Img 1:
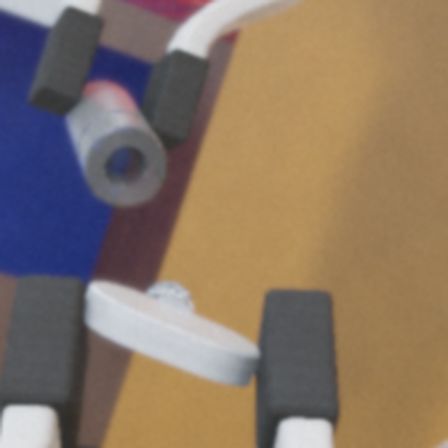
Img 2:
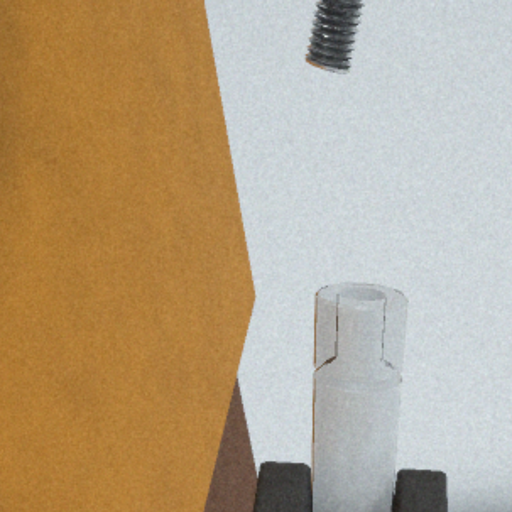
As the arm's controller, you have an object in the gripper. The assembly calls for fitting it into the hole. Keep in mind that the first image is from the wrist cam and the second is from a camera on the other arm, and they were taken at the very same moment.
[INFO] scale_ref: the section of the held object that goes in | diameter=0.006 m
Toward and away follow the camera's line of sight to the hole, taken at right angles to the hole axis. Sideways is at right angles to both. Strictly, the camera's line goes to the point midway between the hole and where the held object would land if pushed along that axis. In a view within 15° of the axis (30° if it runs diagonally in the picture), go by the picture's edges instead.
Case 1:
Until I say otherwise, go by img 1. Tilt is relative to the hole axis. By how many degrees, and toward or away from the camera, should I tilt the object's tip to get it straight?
14 degrees, toward the camera.

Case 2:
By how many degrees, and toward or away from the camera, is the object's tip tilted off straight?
14 degrees, away from the camera.

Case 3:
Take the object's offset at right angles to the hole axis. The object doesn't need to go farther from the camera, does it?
No, it doesn't.

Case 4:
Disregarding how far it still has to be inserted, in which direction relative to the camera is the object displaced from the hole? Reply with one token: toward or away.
away

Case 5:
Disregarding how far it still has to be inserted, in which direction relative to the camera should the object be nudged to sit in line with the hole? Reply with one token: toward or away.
toward

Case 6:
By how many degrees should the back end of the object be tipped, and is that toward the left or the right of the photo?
2°, toward the right.
